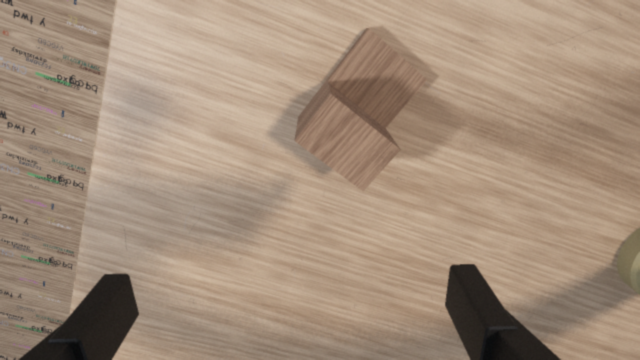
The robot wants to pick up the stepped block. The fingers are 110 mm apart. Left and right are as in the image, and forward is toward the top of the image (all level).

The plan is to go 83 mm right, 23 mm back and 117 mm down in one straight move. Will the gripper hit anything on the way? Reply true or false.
false
